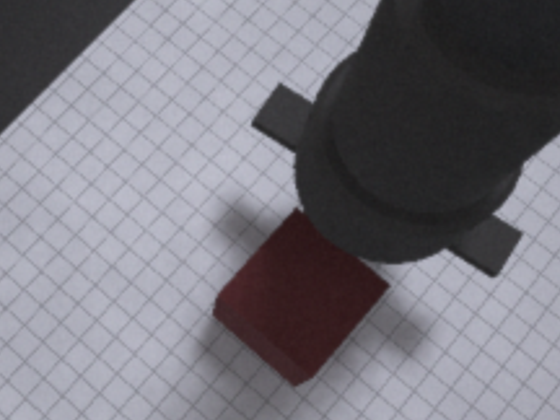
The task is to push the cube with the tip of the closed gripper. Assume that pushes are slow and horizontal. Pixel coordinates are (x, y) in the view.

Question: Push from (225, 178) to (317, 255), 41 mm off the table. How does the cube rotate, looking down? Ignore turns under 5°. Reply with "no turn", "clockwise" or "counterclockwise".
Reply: clockwise
